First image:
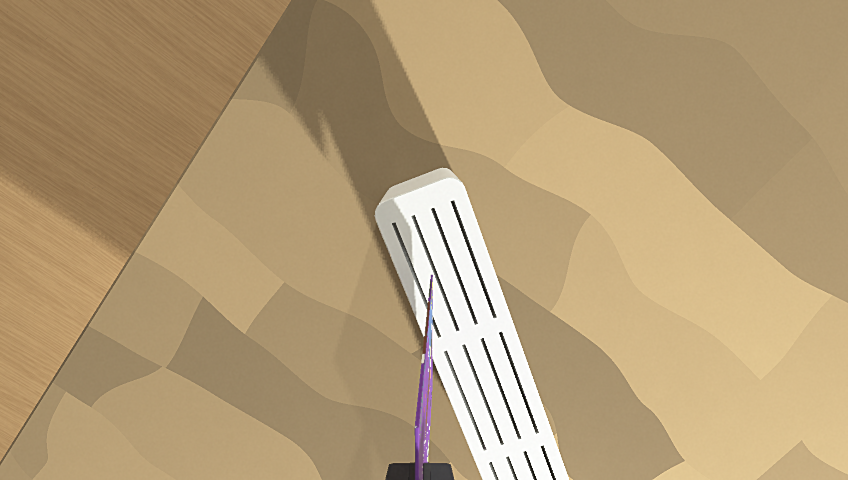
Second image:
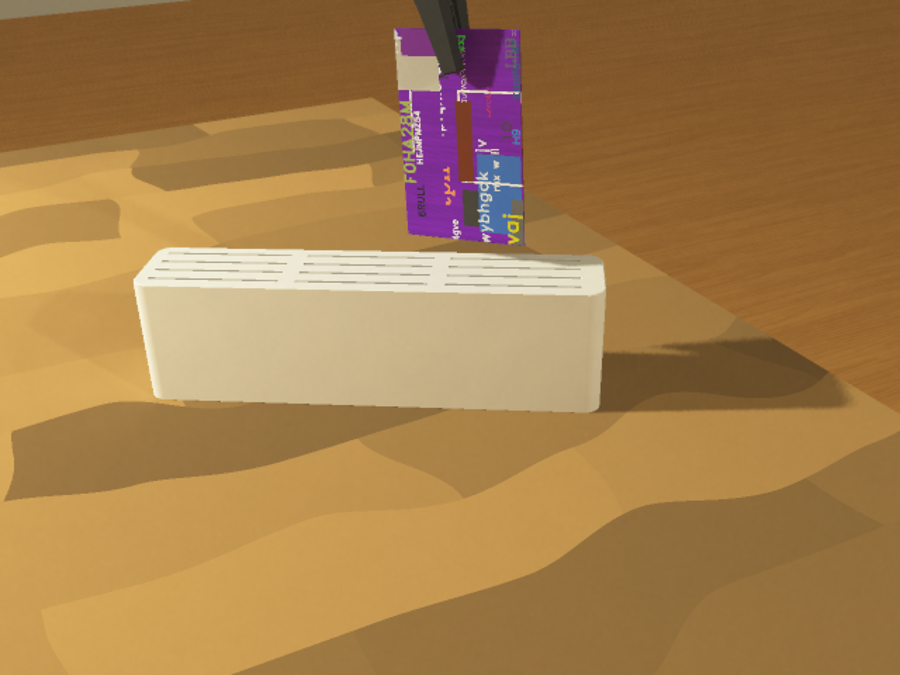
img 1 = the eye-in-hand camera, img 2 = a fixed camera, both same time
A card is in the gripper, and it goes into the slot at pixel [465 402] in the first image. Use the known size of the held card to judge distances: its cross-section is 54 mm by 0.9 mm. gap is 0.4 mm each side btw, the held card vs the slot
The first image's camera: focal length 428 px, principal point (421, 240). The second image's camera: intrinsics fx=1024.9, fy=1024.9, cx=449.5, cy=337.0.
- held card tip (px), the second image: (465, 239)
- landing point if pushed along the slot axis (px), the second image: (465, 257)
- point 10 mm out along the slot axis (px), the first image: (468, 416)

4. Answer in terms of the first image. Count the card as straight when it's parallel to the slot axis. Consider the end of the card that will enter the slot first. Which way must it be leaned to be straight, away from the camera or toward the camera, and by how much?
Away from the camera, 3°

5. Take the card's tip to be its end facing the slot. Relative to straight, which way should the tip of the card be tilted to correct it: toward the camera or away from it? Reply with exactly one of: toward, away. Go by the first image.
away
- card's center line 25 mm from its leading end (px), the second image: (462, 182)
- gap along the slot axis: 8 mm
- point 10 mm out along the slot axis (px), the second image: (369, 235)
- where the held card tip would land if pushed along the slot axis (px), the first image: (431, 326)
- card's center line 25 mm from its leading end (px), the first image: (429, 369)

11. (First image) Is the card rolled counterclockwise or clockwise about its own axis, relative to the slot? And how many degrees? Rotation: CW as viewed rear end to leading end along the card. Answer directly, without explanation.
21° clockwise

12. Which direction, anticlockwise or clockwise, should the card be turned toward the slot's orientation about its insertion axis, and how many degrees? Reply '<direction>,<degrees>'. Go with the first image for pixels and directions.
anticlockwise,21
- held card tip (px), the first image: (431, 334)
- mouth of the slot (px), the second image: (370, 256)

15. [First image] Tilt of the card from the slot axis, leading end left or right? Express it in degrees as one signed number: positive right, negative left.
4

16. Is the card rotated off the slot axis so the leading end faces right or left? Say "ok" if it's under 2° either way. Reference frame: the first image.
right

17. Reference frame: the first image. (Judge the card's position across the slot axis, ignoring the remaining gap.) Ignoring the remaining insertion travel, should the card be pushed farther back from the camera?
Yes.

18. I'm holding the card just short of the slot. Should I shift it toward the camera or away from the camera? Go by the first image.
I should shift it away from the camera.

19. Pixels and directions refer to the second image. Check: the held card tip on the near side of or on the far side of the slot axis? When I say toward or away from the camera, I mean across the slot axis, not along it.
near side

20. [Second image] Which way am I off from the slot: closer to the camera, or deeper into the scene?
Closer to the camera.
